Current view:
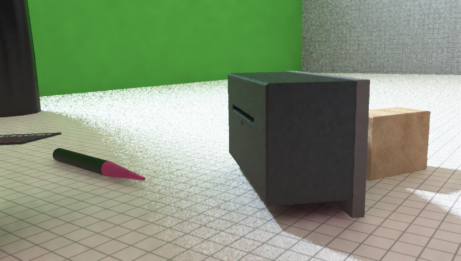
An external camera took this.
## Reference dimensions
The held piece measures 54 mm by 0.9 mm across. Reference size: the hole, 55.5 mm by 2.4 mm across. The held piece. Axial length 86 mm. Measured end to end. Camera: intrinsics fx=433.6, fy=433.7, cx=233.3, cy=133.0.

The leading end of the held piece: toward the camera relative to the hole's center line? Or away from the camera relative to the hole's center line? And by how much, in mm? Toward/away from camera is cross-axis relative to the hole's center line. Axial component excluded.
Can't tell exactly from this view: somewhere between 41.0 mm toward and 29.0 mm toward. A closer look or another angle would help.

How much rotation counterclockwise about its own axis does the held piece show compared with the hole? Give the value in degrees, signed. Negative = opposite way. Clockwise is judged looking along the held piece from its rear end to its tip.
6.9
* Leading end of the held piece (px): [45, 137]
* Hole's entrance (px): [241, 113]
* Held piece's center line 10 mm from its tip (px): [17, 138]
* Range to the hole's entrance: 21.5 cm
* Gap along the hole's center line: 82.8 mm
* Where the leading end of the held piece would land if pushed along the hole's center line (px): [259, 128]
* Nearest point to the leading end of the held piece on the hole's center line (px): [66, 119]
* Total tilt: 0.0°
